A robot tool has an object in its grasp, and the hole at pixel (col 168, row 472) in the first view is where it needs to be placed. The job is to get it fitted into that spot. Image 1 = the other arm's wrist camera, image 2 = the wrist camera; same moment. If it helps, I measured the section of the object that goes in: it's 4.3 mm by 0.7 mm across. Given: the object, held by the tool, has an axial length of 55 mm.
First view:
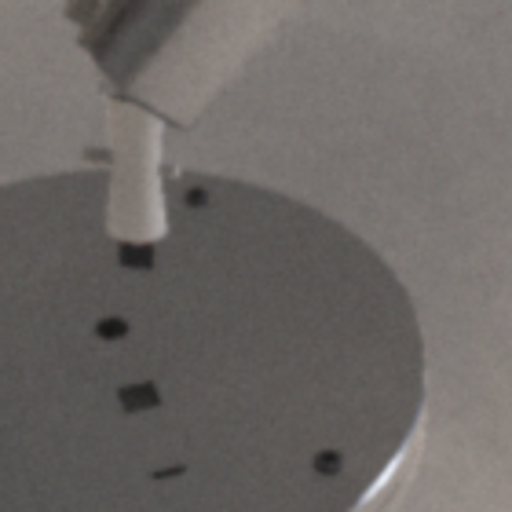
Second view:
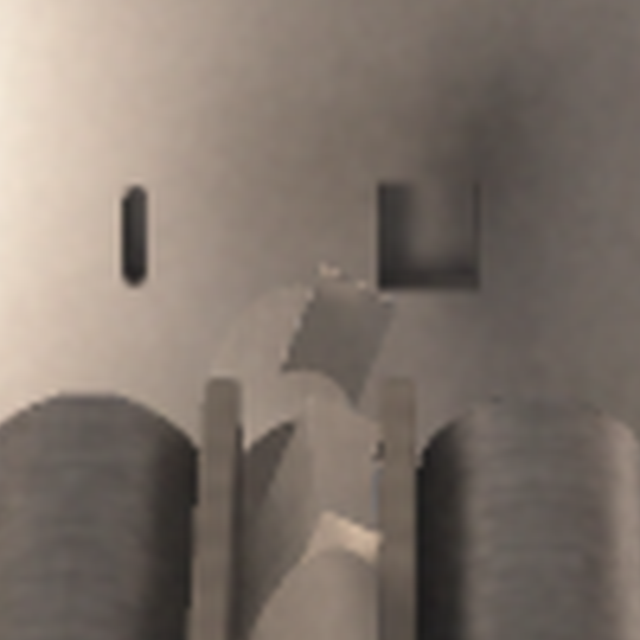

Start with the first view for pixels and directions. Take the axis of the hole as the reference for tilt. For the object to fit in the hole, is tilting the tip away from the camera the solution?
Yes
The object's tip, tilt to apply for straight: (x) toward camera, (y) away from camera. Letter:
y
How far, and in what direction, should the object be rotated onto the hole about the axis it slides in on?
24 degrees counterclockwise
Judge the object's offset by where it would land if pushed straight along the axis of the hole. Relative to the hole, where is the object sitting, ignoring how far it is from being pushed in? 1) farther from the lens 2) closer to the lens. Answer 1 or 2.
1
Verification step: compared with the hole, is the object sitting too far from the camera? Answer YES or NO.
YES
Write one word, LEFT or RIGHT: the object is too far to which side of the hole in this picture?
LEFT
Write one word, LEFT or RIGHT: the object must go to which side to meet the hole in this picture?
RIGHT
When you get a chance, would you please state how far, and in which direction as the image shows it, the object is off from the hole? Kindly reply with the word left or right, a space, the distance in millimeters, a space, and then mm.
left 1.5 mm
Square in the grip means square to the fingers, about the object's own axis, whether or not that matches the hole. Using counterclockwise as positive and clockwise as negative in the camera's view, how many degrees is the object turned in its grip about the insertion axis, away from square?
-24°
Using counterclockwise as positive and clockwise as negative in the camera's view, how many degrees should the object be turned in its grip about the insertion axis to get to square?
+24°
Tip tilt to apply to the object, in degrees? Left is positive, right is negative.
-5°
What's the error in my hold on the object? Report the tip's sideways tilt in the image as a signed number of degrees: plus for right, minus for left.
-5°
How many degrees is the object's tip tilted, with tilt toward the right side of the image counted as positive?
-5°
